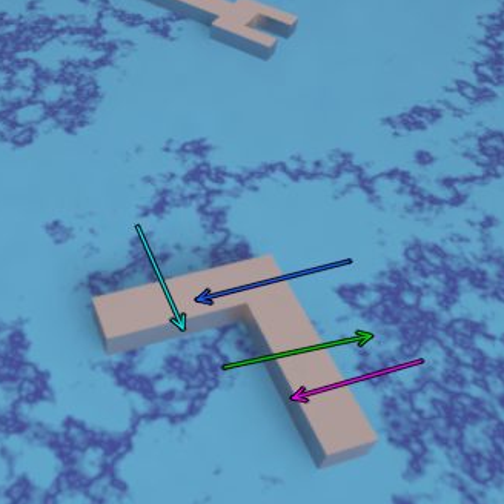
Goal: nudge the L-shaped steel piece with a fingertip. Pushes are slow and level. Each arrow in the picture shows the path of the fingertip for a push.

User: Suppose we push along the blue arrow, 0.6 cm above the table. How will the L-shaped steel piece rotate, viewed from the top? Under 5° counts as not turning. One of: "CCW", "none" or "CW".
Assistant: CCW
